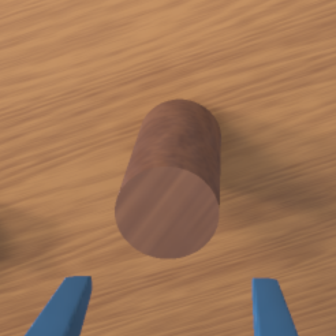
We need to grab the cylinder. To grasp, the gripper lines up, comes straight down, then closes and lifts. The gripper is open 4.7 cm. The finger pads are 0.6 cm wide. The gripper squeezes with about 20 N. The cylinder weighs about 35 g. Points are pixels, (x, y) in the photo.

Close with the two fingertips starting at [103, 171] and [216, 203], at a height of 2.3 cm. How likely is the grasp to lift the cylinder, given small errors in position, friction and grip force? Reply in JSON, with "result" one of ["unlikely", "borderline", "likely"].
{"result": "borderline"}
